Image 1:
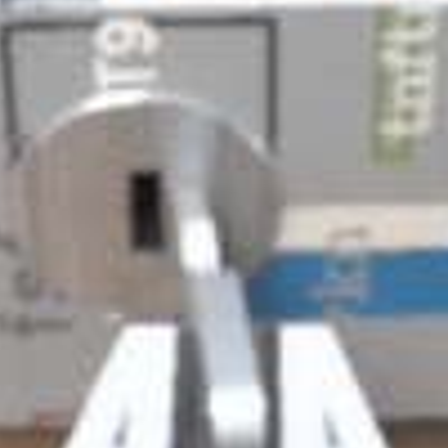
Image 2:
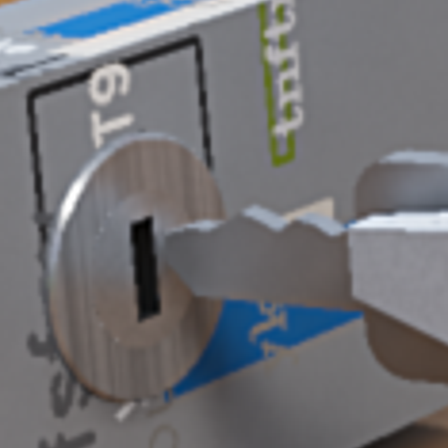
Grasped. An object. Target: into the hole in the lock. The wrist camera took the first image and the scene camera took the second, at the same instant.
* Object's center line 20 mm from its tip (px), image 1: (210, 338)
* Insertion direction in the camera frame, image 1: [-0.03, -0.62, 0.79]
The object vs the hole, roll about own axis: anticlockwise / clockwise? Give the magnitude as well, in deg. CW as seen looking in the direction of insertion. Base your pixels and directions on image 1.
0°
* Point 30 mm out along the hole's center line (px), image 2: (406, 306)
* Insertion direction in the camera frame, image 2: [-0.77, -0.08, 0.64]
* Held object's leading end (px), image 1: (187, 200)
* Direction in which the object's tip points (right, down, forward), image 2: [-0.82, -0.05, 0.57]
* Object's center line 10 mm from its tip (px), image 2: (262, 252)
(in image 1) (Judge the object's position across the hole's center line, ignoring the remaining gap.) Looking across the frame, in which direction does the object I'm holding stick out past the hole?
To the right.
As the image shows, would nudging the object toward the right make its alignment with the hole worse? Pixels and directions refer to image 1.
Yes
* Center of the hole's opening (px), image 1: (146, 212)
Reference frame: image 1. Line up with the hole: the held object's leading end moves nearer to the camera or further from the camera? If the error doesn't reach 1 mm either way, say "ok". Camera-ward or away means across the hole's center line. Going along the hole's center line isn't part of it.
Further
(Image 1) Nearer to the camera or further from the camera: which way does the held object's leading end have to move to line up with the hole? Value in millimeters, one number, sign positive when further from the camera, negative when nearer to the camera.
1
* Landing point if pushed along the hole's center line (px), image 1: (187, 198)
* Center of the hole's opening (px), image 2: (145, 268)
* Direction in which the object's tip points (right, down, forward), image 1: [-0.12, -0.60, 0.79]
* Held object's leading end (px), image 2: (172, 244)
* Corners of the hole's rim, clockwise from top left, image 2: (128, 223), (151, 214), (161, 313), (138, 322)
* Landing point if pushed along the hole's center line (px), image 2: (170, 244)
